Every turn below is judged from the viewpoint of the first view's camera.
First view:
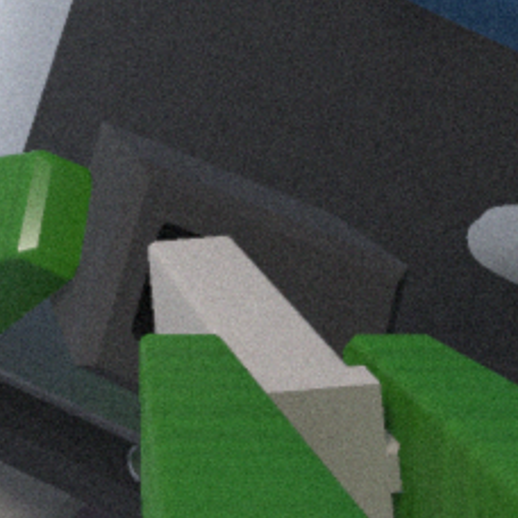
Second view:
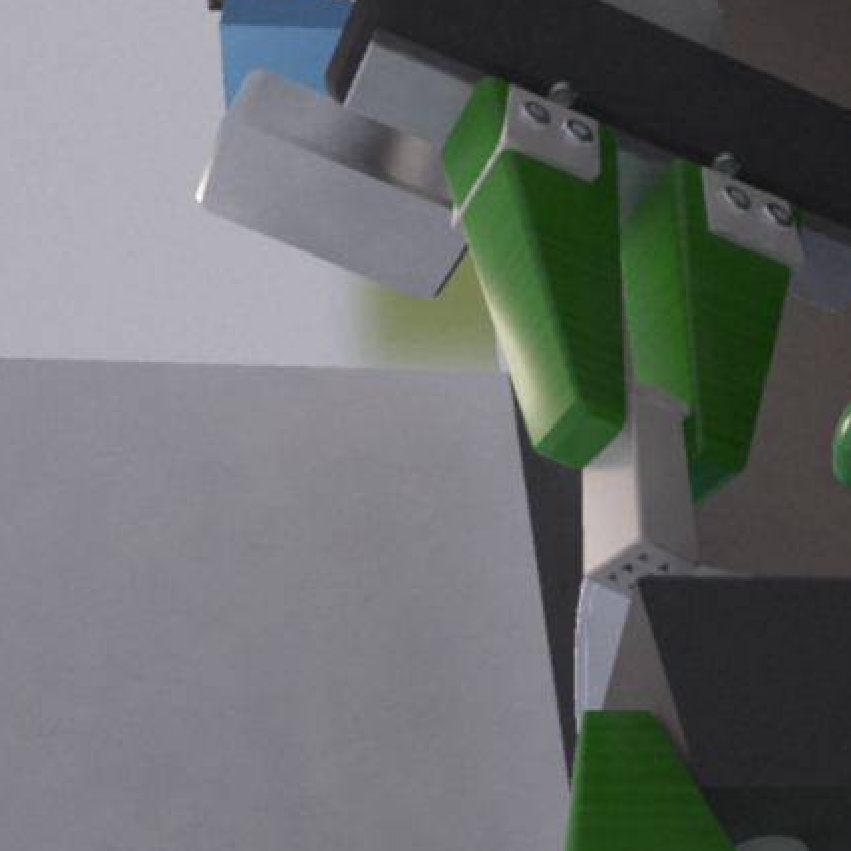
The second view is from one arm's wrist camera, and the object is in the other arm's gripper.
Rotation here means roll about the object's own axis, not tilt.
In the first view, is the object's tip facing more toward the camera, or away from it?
Away
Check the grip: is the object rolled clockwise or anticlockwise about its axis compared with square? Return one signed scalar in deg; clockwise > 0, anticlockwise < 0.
-5
